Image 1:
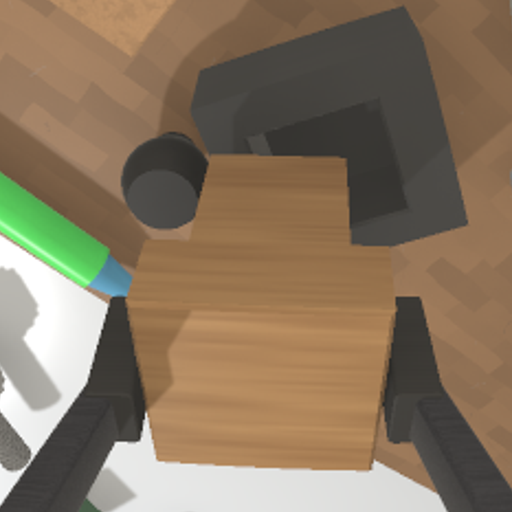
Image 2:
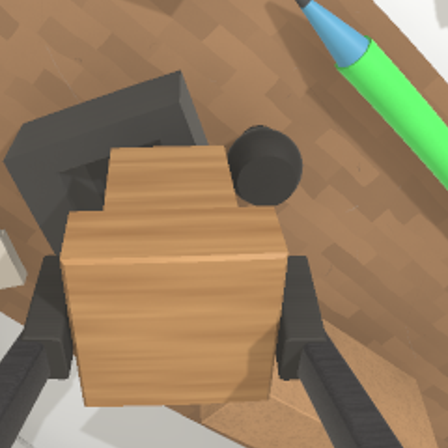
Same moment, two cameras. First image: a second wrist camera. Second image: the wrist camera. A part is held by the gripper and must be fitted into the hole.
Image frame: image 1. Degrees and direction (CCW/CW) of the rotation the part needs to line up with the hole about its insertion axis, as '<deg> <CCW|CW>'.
19 CCW
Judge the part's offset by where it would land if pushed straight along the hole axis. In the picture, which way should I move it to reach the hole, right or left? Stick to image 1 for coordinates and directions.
right
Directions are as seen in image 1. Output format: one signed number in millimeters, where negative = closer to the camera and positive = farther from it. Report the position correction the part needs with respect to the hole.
-6.7
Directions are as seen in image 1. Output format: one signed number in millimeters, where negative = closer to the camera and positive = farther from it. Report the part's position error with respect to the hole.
6.7
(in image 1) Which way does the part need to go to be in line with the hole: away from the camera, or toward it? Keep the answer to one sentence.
It needs to go toward the camera.
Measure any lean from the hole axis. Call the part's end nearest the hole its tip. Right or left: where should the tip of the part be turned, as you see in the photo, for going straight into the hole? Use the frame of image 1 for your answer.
left
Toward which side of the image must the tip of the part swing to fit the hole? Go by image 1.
Left
